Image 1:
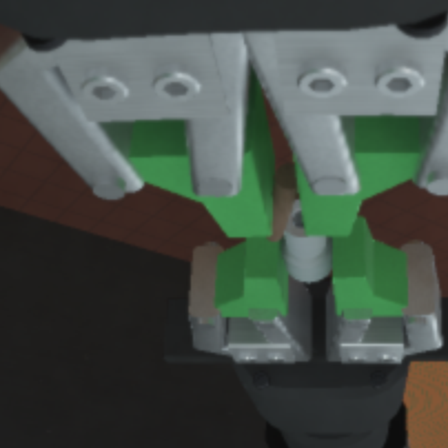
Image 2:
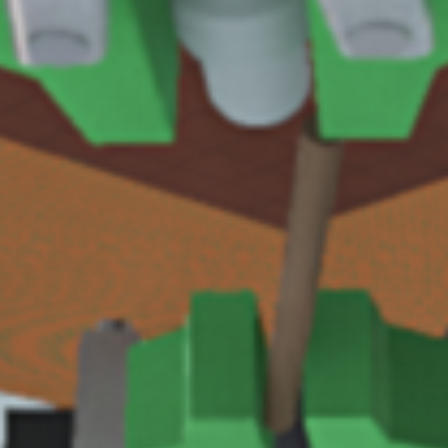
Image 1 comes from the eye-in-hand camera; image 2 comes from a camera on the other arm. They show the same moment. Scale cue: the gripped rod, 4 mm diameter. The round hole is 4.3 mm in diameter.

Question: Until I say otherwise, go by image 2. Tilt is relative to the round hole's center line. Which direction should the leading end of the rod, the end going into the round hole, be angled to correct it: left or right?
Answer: left
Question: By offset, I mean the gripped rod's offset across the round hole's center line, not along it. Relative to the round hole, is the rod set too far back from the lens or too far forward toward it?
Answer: Too far forward toward the lens, 5 mm.
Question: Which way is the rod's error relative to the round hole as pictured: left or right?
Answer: Right
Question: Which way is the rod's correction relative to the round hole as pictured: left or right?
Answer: Left
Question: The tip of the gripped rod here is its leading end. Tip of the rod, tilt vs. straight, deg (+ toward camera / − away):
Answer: -14.4°
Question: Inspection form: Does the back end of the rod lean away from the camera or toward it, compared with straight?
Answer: The back end leans 14.4° toward the camera.
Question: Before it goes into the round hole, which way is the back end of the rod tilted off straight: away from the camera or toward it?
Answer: The back end is tilted 14.4° toward the camera.
